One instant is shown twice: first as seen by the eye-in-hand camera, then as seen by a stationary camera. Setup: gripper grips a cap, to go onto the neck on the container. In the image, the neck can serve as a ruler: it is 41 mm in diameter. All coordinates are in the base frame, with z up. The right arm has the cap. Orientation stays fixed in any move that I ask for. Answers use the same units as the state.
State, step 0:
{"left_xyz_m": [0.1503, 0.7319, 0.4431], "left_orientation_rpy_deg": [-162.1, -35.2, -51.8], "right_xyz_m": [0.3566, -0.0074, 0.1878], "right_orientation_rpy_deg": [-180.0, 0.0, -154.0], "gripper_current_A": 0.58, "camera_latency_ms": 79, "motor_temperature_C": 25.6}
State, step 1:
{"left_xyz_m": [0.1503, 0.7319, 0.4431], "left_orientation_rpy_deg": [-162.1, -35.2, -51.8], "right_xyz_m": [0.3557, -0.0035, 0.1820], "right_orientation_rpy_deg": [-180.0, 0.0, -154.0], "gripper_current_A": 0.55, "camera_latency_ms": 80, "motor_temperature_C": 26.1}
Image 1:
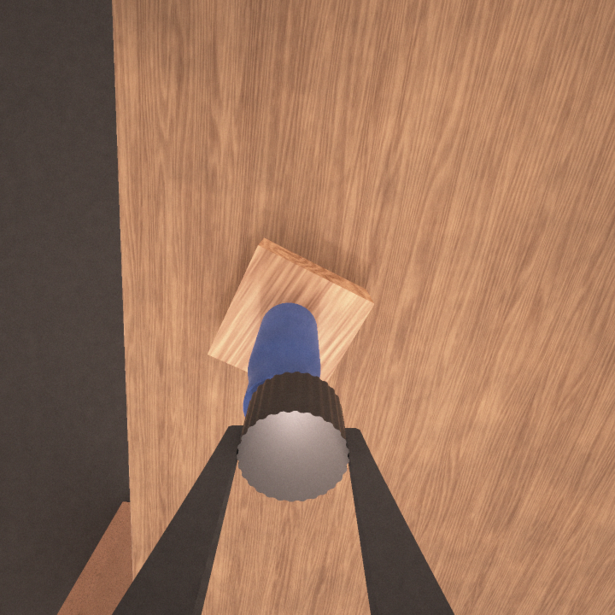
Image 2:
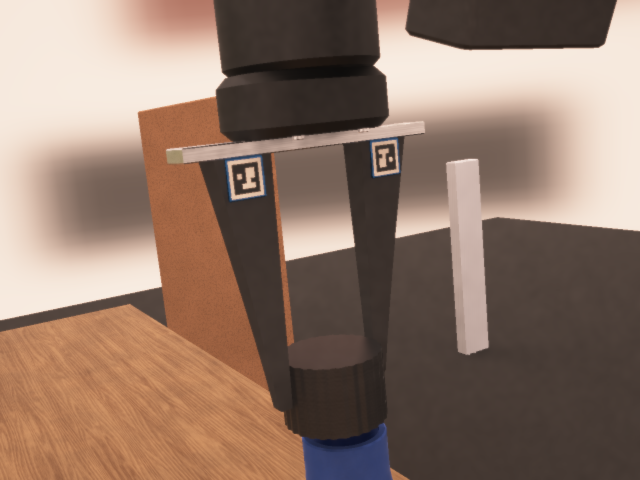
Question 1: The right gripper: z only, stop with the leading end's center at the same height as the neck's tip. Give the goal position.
[0.3557, -0.0035, 0.1701]

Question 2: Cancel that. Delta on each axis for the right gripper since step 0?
[-0.0009, 0.0039, -0.0058]

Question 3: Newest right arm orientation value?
[-180.0, 0.0, -154.0]

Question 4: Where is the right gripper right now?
[0.3557, -0.0035, 0.1820]
